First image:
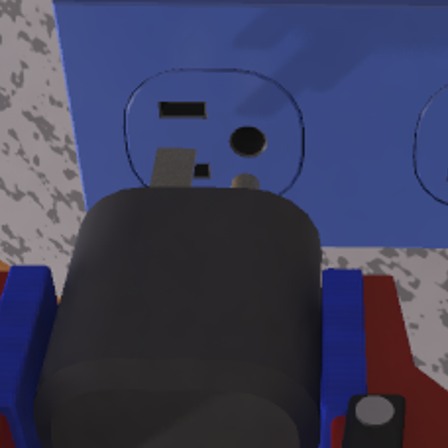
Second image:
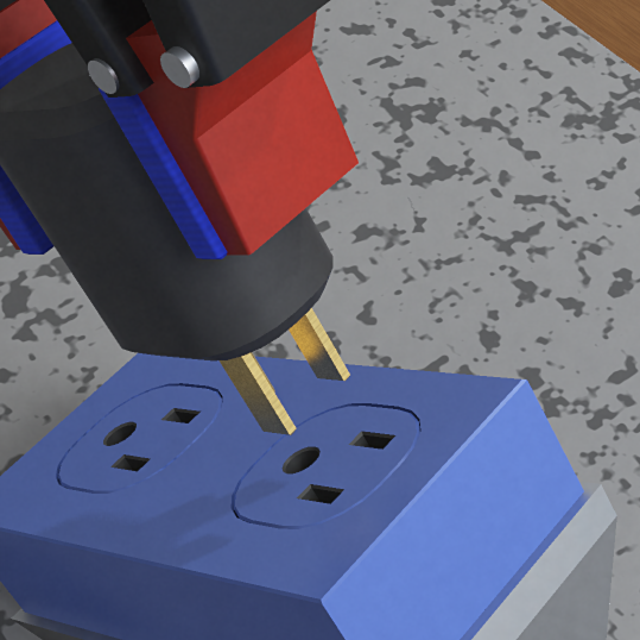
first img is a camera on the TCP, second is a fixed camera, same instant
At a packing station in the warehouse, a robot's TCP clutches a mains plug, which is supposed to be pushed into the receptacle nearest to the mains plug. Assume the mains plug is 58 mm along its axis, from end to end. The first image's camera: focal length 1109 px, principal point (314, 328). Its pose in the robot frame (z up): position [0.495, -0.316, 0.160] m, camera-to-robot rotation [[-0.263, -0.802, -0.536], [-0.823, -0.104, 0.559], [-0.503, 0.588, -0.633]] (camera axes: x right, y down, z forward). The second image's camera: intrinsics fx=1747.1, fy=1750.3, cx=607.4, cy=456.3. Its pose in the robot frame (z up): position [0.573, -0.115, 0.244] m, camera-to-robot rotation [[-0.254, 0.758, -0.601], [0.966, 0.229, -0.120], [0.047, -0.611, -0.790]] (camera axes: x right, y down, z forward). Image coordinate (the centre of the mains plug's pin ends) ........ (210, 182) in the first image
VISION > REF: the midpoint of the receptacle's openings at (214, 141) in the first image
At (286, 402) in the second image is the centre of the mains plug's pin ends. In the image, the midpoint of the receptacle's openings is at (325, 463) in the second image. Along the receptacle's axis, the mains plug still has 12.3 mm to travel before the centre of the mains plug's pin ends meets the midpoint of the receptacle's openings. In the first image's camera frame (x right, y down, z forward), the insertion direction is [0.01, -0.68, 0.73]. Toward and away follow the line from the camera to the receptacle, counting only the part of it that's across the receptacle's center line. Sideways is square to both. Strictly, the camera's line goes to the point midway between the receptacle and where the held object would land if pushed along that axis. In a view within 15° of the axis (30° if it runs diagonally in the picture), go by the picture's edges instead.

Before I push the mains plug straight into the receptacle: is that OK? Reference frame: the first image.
Yes. It's lined up and straight, so push it straight in.
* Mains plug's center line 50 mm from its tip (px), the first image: (181, 401)
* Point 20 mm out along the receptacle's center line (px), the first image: (205, 210)
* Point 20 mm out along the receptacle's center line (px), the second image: (263, 362)
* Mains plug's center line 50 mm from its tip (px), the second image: (113, 118)
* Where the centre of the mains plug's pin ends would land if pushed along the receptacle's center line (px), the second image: (324, 463)
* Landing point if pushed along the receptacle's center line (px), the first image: (216, 141)
